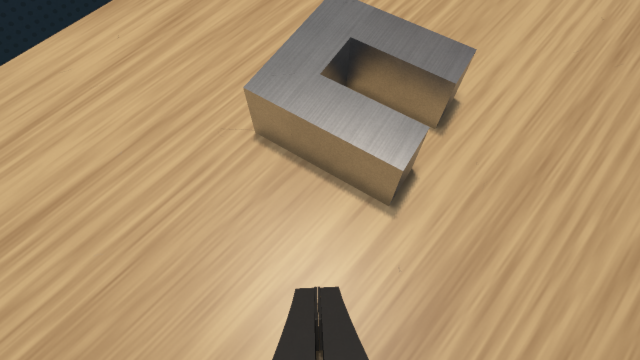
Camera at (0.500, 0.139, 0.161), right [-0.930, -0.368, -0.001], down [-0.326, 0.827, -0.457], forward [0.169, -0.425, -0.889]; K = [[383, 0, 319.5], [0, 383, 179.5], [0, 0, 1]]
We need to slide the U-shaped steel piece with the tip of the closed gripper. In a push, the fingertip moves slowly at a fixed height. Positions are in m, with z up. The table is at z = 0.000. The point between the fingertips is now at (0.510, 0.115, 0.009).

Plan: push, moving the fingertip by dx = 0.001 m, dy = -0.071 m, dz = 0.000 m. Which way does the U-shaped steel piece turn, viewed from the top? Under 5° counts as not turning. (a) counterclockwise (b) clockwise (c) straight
a
